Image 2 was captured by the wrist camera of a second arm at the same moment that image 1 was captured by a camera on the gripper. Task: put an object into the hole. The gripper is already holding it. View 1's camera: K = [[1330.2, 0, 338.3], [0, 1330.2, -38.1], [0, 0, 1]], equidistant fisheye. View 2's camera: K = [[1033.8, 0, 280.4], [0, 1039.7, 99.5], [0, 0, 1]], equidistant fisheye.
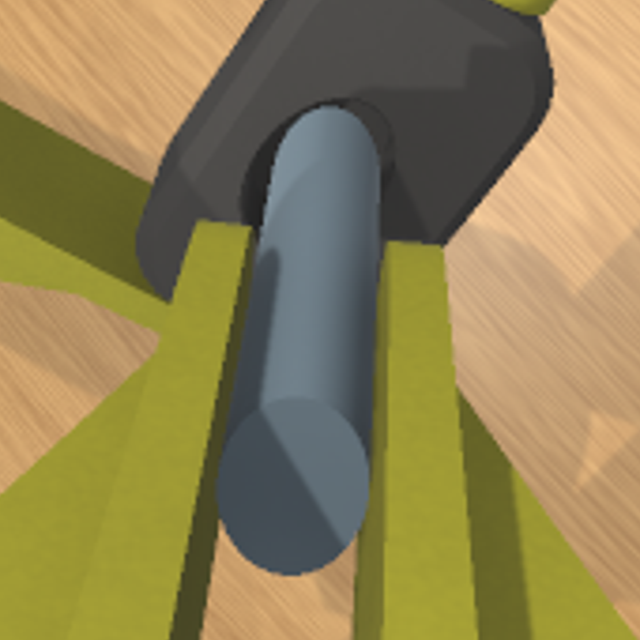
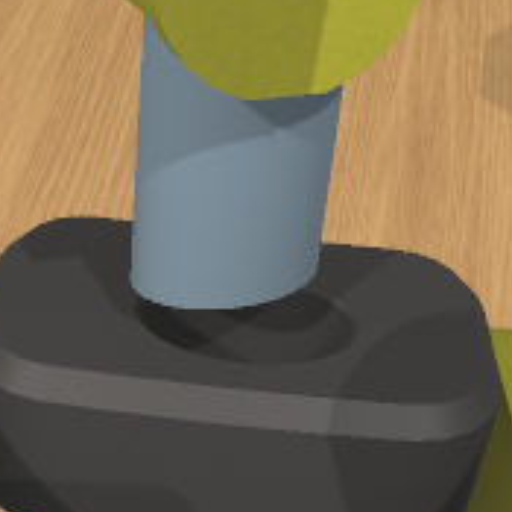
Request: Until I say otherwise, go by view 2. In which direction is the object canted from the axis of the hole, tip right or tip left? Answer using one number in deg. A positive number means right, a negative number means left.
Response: 0
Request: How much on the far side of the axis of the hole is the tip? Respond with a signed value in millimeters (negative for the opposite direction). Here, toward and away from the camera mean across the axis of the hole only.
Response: -0.1
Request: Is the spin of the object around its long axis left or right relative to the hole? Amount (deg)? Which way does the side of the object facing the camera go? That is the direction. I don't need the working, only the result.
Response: right, 27°
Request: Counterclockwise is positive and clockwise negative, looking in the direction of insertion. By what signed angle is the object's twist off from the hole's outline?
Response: +27°
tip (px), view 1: [325, 185]
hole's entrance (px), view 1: [316, 180]
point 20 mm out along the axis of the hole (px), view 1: [302, 304]
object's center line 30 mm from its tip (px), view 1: [302, 398]
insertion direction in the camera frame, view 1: [0.04, -0.34, 0.94]
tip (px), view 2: [226, 271]
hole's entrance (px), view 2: [247, 315]
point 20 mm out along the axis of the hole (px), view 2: [272, 89]
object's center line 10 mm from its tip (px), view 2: [237, 159]
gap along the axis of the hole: 4.2 mm
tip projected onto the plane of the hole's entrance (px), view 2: [221, 314]
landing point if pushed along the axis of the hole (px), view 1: [327, 163]
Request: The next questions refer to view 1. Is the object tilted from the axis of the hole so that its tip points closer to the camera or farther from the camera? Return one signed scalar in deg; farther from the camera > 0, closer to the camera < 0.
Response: 0
